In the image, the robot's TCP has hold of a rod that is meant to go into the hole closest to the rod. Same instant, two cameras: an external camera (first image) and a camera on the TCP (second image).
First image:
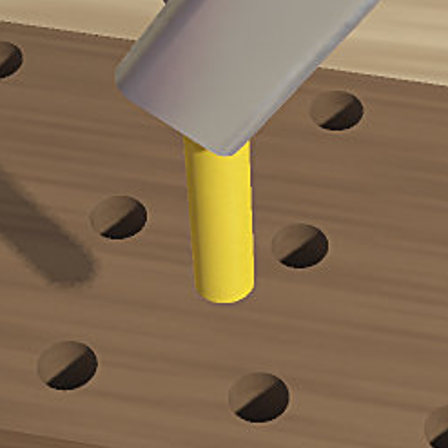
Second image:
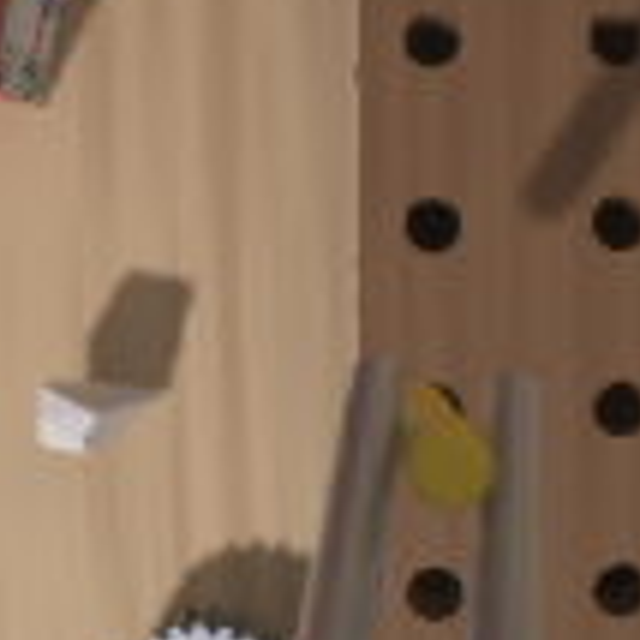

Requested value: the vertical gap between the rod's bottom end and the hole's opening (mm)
25.4 mm
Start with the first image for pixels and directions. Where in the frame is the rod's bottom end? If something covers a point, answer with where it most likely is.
(224, 286)
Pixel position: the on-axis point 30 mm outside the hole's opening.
(250, 254)
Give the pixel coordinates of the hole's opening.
(258, 397)
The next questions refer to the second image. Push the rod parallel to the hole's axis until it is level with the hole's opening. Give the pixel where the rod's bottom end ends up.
(420, 391)
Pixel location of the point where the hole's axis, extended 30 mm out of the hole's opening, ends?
(429, 438)
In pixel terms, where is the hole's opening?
(433, 412)
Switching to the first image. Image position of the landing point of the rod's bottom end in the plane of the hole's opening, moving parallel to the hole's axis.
(234, 405)
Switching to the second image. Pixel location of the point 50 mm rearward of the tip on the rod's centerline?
(446, 462)
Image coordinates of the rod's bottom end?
(415, 410)
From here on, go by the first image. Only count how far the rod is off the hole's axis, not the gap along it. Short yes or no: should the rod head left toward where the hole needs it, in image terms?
No
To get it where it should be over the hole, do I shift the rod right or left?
right
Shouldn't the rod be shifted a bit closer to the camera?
No
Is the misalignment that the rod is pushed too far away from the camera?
No
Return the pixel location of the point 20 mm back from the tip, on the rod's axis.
(217, 164)
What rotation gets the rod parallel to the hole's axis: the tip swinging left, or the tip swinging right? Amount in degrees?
right, 1°
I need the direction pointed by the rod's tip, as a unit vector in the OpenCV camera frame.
[-0.01, 0.63, 0.78]
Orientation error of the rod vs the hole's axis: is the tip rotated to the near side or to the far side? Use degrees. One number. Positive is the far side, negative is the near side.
-5
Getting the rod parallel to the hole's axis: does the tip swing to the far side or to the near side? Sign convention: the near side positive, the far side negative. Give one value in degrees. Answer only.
-5
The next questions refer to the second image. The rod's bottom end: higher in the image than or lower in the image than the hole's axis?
higher
